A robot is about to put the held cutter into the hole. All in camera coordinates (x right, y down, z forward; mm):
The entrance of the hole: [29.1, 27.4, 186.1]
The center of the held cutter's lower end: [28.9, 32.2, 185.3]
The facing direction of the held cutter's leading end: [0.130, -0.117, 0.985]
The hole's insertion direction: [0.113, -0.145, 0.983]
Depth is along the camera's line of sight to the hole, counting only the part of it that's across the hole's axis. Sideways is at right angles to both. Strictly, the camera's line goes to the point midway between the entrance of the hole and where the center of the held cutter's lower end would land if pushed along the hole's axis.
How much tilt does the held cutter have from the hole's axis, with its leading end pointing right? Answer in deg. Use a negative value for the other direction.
1
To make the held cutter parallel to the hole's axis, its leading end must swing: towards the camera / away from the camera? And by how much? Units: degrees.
Towards, 2°
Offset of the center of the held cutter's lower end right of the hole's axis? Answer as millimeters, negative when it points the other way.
-0.7
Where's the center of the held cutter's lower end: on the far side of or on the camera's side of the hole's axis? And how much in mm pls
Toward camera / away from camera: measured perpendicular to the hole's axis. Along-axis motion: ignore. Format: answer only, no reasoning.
Far side, 4.6 mm
